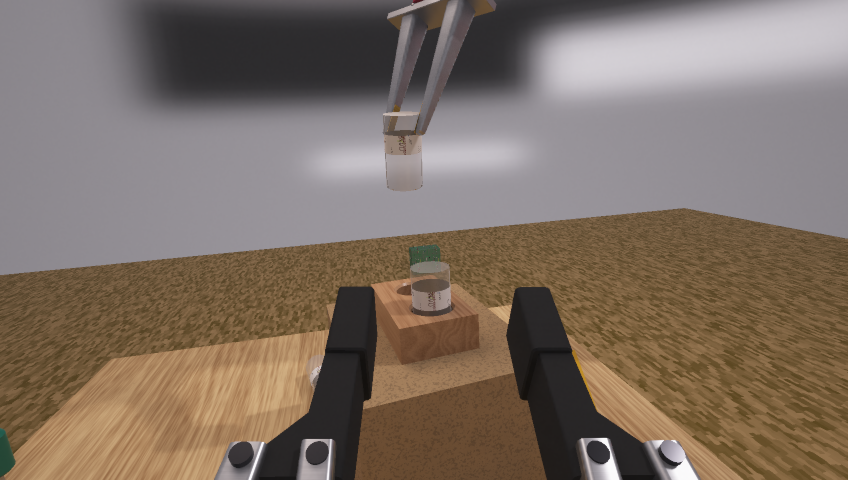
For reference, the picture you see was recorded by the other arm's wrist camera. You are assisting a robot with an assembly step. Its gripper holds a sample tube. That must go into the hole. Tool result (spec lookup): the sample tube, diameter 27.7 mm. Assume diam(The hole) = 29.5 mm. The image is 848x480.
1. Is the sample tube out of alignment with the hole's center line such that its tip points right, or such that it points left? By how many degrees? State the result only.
left, 1 degree
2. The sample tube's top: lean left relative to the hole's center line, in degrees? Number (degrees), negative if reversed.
-1
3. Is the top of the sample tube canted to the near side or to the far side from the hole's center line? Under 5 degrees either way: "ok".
near side
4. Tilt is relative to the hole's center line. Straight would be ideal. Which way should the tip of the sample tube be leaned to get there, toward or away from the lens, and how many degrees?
Toward the lens, 9°
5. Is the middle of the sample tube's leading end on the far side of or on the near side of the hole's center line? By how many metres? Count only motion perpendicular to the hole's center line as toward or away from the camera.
Hard to tell from this view: probably between 0.004 m to the near side and 0.006 m to the far side. A closer look or another angle would help.
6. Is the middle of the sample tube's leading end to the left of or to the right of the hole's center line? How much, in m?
left, 0.003 m
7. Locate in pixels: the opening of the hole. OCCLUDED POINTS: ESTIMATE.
(414, 288)
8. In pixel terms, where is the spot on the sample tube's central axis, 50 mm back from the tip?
(402, 119)
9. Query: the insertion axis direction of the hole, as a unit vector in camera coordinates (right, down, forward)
[0.05, 0.97, 0.24]
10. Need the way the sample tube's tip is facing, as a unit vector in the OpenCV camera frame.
[0.02, 0.92, 0.39]
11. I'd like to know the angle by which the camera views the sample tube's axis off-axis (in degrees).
74 degrees
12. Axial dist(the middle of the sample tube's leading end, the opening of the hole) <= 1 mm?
no
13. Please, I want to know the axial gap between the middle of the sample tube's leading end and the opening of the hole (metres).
0.082 m
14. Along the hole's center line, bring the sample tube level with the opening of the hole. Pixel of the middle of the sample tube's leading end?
(411, 286)
